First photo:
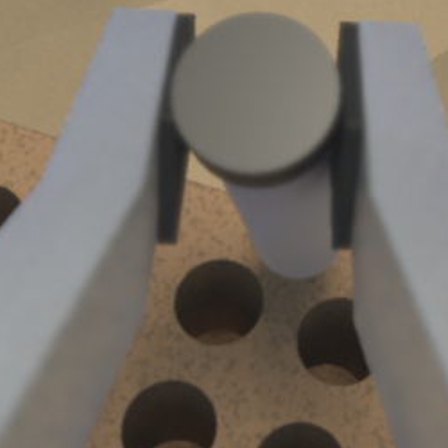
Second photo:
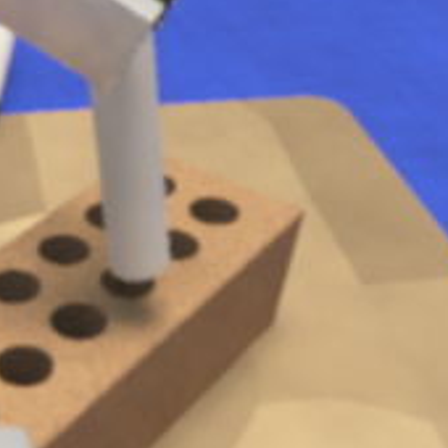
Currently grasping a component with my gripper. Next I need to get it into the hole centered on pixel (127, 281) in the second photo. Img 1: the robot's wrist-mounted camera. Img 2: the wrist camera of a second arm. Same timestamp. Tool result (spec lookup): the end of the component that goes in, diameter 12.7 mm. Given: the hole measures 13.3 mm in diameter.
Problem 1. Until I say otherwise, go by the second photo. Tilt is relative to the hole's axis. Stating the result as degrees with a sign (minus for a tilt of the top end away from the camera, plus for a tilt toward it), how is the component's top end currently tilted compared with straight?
-9°
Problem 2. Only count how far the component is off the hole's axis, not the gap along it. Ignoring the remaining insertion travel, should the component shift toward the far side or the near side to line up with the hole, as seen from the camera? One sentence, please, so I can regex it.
It should shift toward the far side.
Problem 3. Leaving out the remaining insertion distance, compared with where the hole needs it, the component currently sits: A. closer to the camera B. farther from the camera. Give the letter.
A
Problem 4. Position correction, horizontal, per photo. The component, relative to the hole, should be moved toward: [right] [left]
Left
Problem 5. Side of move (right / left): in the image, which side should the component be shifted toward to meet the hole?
Left
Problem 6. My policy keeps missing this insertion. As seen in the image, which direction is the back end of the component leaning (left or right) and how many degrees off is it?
Left, 11 degrees
